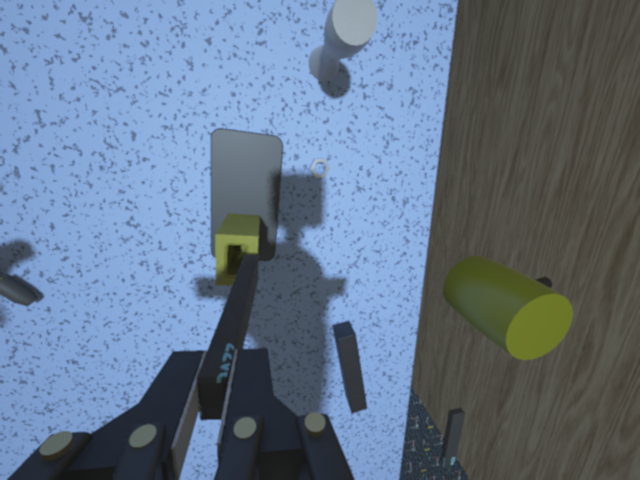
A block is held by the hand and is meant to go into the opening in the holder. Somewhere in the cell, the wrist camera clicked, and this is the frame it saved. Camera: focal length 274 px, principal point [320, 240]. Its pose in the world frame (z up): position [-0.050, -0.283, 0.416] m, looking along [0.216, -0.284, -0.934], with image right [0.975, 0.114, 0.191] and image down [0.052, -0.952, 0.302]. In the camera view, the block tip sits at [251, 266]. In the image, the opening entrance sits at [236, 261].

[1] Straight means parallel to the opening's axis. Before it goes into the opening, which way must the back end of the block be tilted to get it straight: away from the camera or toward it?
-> The back end must be tilted 4° toward the camera.
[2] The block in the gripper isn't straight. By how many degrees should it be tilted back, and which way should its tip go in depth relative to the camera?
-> 4°, tip away from the camera
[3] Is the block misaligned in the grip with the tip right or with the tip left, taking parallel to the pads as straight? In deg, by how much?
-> Right, 3°
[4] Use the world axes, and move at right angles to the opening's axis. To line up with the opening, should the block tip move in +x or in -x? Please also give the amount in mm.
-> -x, 8.5 mm
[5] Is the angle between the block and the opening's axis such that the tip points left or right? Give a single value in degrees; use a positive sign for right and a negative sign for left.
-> +4
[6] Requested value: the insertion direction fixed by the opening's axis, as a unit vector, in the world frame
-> [0.00, 0.00, -1.00]
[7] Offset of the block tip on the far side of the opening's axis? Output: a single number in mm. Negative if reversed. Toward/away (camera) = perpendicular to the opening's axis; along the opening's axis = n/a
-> +0.2
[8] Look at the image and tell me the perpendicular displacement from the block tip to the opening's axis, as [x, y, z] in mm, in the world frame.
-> [-8.5, 1.3, 0.0]
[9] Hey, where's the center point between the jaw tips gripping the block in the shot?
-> [221, 363]
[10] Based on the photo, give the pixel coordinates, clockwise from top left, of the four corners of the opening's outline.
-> [227, 245], [246, 246], [245, 276], [226, 276]
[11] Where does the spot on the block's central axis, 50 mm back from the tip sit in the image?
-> [234, 323]
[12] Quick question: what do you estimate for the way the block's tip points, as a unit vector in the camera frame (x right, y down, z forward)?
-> [-0.10, -0.35, 0.93]
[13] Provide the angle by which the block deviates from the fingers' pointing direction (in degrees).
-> 3°
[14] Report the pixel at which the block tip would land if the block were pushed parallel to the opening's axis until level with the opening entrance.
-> [251, 263]
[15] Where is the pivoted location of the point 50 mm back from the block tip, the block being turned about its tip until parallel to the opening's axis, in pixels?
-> [246, 318]
